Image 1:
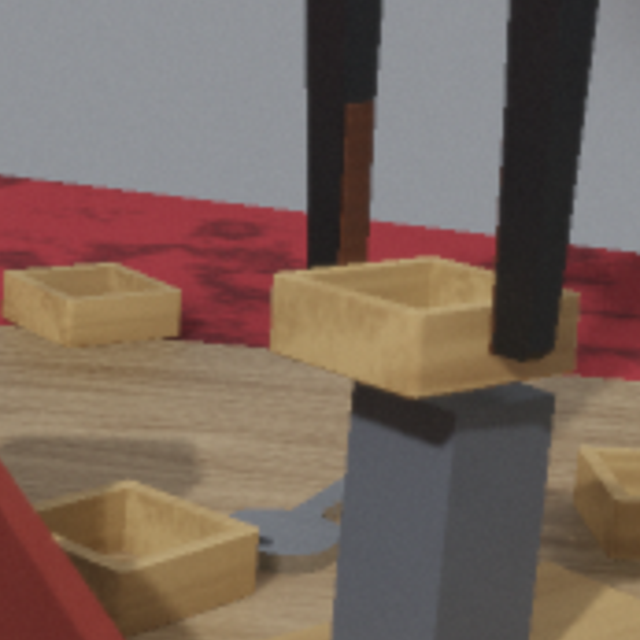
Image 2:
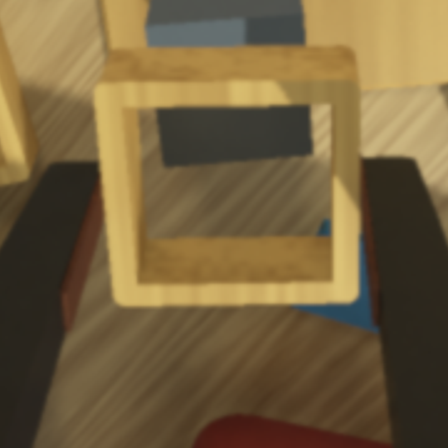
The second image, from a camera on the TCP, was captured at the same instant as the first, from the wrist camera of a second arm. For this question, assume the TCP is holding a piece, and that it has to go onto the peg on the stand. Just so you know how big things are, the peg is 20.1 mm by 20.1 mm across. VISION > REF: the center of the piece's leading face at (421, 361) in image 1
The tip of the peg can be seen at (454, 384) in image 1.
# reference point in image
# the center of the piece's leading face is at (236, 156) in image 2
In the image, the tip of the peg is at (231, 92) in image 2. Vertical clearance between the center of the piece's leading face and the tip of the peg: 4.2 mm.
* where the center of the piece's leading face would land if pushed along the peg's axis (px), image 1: (418, 391)

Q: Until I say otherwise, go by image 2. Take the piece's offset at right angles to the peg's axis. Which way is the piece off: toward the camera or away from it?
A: Away from the camera, 7.0 mm.

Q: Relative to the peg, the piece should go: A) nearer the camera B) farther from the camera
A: A

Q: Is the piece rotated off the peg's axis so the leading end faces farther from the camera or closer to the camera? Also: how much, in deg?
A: 1° closer

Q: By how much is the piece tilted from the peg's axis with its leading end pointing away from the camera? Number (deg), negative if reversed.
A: -1
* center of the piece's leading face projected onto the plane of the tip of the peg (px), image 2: (236, 141)
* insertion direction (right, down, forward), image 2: [-0.06, -0.41, 0.91]

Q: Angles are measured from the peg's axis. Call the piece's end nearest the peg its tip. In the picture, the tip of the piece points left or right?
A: right

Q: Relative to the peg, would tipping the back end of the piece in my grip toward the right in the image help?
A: Yes

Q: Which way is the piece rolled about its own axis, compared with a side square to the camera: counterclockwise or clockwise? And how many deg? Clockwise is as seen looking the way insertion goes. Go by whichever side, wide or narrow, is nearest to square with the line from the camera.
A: 7° counterclockwise
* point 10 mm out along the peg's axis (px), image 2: (231, 126)

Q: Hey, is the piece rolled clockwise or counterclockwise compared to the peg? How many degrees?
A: 3° clockwise

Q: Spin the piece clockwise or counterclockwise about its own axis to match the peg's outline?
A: counterclockwise
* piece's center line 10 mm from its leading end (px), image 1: (425, 290)
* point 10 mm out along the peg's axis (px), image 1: (461, 315)

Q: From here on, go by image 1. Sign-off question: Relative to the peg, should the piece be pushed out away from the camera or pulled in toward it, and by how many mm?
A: Out away from the camera, 5.1 mm

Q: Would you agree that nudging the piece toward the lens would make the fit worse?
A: Yes
